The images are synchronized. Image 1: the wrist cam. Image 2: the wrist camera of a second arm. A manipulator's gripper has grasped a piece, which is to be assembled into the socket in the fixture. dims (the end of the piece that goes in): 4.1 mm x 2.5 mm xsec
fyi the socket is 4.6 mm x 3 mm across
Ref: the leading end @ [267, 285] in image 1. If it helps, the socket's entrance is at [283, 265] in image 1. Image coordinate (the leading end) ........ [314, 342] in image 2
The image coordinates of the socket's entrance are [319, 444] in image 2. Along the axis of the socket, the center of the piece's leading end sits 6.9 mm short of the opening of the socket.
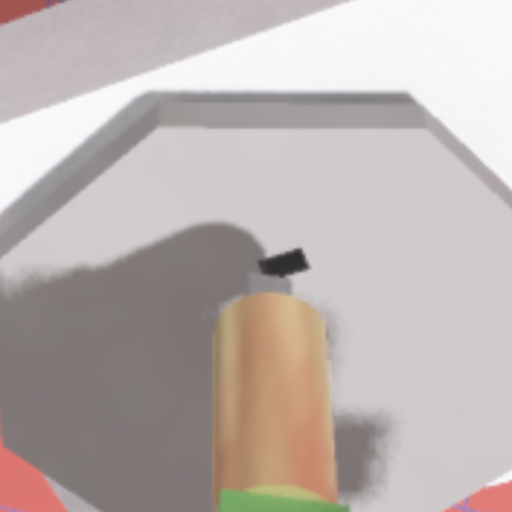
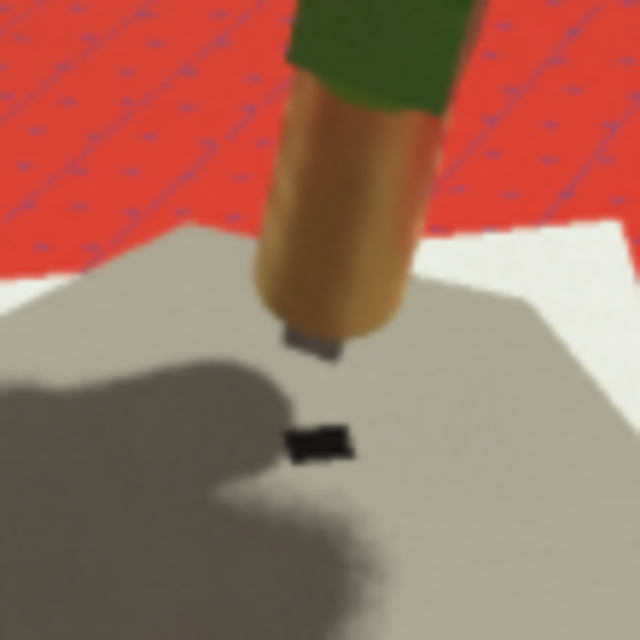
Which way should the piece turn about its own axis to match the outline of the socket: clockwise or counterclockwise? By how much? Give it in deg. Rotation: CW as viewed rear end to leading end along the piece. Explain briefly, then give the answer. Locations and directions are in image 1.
Across its leading end, its midline runs from [246, 282] to [289, 288]
Matched to the socket, that would run from [247, 291] to [288, 279]
So it's rolled about 32° clockwise
Answer: 32 degrees counterclockwise
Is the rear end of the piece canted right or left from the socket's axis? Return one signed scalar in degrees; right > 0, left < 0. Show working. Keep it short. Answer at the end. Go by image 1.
Leading end at [267, 285]
20 mm back along its center line: [272, 435]
If it were straight, that would be at [274, 437]
The difference has a component of 1.4 px left
At about 11.7 px/mm, that's 1.4 / 11.7 = 0.1 mm
Its rear end leans asin(0.1 / 20) = 0° that way
Answer: 0
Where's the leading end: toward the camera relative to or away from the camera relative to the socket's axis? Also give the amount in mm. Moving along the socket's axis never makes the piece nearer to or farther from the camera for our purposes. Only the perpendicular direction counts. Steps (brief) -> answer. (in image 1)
Image 1: leading end at [267, 285], socket at [283, 265]
Image 2: leading end at [314, 342], socket at [319, 444]
Let g be the gap along the axis, d the offset away from image 1's camera, and s the offset to the right in image 1
s ≈ -1.7 mm
In image 1 it looks 1.8 mm out along the axis: 0.64 g + 0.77 d + 0.01 s = 1.8
In image 2 it looks 6.6 mm out along the axis: 0.57 g - 0.81 d + 0.09 s = 6.6
Solving: g = 7.0 mm, d = -3.4 mm
Answer: 3.4 mm toward
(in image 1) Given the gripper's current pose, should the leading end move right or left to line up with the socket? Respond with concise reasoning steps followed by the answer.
Leading end at [267, 285], socket at [283, 265]
Gap along the axis ≈ 6.9 mm
Pushed straight in, it lands at [265, 238]
Its miss has a component of 16.9 px left
Scale that way ≈ 10.23 px/mm
Offset = 16.9 / 10.23 = 1.7 mm
Answer: right
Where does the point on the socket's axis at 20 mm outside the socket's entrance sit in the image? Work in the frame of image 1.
[291, 408]
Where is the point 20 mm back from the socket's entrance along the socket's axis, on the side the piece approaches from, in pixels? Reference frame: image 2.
[363, 272]
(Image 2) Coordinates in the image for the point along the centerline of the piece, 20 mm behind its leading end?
[357, 157]
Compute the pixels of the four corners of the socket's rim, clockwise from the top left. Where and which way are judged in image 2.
[282, 429], [347, 423], [356, 458], [291, 465]
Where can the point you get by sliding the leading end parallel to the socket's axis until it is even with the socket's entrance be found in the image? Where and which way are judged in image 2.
[300, 400]
